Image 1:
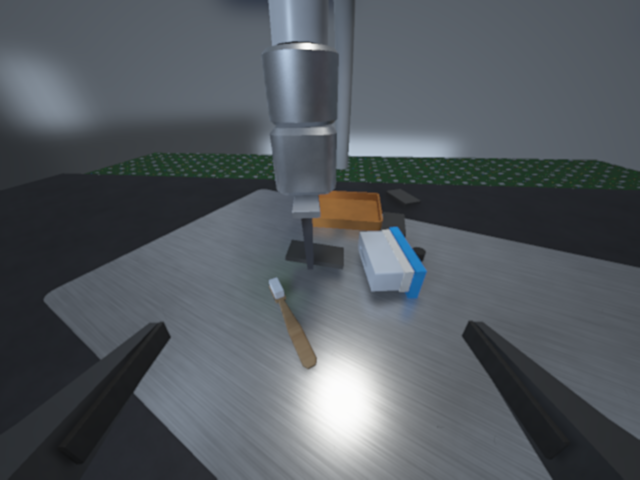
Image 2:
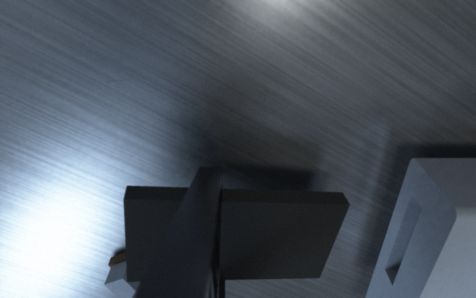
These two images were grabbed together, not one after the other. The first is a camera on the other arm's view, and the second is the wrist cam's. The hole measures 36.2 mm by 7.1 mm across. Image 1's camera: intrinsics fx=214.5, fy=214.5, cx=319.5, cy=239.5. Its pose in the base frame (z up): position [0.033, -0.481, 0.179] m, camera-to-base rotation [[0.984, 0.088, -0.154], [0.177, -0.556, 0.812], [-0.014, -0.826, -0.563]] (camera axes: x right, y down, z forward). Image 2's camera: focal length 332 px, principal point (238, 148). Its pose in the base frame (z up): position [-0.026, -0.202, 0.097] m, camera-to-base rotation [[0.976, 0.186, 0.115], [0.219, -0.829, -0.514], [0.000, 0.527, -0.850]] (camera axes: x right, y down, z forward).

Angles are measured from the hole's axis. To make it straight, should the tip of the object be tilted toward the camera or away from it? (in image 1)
The tip should be tilted 1.7° away from the camera.
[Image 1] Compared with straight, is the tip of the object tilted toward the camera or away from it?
The tip is tilted 1.7° toward the camera.
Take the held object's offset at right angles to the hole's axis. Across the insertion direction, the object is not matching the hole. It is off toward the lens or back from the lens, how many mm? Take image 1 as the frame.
Back from the lens, 1.4 mm.
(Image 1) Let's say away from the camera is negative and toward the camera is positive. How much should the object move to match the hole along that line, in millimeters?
+1.4 mm
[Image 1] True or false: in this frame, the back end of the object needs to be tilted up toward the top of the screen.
False
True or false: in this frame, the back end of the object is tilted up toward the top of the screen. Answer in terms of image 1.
True
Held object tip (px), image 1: (343, 257)
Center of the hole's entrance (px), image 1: (363, 255)
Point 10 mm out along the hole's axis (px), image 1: (354, 256)
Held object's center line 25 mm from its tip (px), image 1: (323, 254)
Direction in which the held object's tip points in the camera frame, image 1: [0.99, 0.15, -0.02]
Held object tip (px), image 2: (331, 237)
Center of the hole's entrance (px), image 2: (401, 242)
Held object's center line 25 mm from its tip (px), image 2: (260, 237)
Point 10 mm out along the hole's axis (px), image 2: (371, 242)
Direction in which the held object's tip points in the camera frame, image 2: [0.98, 0.05, 0.18]
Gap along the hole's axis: 0.0232 m
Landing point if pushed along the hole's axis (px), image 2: (398, 237)
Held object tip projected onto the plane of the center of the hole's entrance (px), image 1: (362, 257)
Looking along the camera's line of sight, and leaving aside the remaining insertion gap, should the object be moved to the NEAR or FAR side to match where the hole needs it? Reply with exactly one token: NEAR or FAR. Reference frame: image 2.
NEAR
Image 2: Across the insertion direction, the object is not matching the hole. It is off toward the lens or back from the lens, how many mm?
Back from the lens, 1.5 mm.
